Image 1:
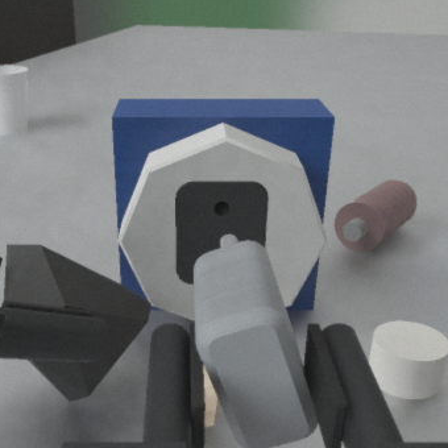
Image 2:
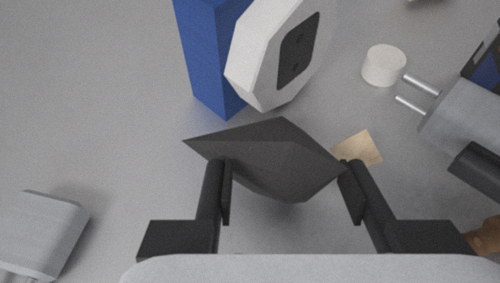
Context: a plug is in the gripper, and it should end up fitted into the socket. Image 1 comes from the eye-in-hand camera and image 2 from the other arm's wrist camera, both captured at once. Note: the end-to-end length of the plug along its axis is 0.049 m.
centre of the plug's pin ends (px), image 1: (240, 273)
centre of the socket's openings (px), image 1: (220, 235)
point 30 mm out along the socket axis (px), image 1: (226, 275)
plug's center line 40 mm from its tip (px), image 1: (255, 363)
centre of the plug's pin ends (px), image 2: (399, 86)
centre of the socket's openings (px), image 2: (297, 53)
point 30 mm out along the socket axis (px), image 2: (346, 82)
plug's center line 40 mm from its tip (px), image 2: (494, 140)
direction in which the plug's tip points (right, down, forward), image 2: [-0.72, -0.58, 0.39]
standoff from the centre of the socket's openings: 52 mm
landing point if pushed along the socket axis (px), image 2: (303, 32)
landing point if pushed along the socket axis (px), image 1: (228, 201)

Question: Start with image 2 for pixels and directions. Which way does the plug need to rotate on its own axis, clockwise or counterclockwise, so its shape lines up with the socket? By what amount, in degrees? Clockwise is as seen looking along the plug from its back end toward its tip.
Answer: clockwise, 19.9 degrees

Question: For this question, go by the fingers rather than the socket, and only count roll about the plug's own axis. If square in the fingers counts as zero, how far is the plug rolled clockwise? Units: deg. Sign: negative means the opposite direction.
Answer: -19.9

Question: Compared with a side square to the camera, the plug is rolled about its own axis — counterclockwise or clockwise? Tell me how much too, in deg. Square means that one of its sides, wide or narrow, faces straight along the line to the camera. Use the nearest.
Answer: clockwise, 27.9 degrees

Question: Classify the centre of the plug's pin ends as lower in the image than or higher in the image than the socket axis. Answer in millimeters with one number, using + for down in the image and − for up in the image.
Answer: -10

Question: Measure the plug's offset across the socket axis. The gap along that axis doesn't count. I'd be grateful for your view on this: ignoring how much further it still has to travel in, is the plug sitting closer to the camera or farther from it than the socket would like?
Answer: closer

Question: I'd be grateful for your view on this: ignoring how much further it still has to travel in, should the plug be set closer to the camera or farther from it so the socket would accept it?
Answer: farther
